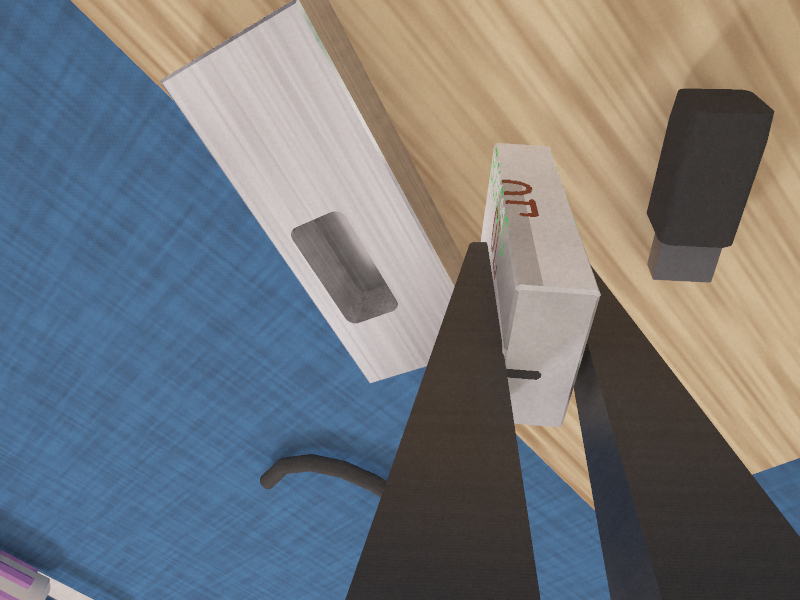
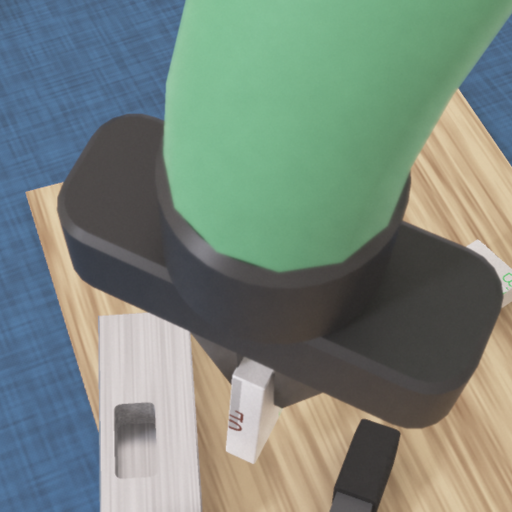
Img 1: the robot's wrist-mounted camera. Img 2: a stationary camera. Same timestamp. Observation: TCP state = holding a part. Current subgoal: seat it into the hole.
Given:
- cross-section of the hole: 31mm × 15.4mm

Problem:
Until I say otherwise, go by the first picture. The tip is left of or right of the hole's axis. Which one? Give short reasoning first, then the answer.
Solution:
Tip at [512, 202], hole at [345, 270]
Gap along the axis ≈ 0.5 mm
Pushed straight in, it lands at [512, 201]
Its miss has a component of 149.4 px right
Scale that way ≈ 4.25 px/mm
Offset = 149.4 / 4.25 = 35.2 mm
Answer: right
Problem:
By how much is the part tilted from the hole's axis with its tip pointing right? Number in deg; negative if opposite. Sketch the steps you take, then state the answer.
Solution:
Tip at [512, 202]
50 mm back along its center line: [538, 349]
If it were straight, that would be at [518, 346]
The difference has a component of 20.1 px right
At about 6.52 px/mm, that's 20.1 / 6.52 = 3.1 mm
Its tail end leans asin(3.1 / 50) = 4° that way, so its tip points left
Answer: -4
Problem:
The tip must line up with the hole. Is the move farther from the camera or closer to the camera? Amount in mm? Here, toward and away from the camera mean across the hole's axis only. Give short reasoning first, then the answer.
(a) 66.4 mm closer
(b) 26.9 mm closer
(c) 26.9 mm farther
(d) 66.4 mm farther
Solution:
The first picture: tip at [512, 202], hole at [345, 270]
The second picture: tip at [255, 428], hole at [135, 439]
Let g be the gap along the axis, d the offset away from the first picture's camera, and s the offset to the right in the first picture
s ≈ 35.1 mm
In the first picture it looks -27.2 mm out along the axis: 0.57 g + 0.8 d - 0.17 s = -27.2
In the second picture it looks -2.9 mm out along the axis: 0.5 g - 0.64 d - 0.58 s = -2.9
Solving: g = 0.5 mm, d = -26.9 mm
Answer: c
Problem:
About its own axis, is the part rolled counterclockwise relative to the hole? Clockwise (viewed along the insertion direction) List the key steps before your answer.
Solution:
Across its tip, its midline runs from [488, 201] to [536, 204]
Matched to the hole, that would run from [490, 212] to [535, 193]
So it's rolled about 30° clockwise
Answer: no
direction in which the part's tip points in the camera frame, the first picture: [0.07, -0.58, 0.81]
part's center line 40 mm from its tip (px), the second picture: [262, 371]
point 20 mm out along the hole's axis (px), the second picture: [131, 411]
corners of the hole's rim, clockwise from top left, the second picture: [113, 404], [154, 401], [158, 476], [115, 479]
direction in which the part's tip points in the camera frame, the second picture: [-0.02, 0.61, 0.80]
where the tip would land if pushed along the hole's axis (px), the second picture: [255, 429]
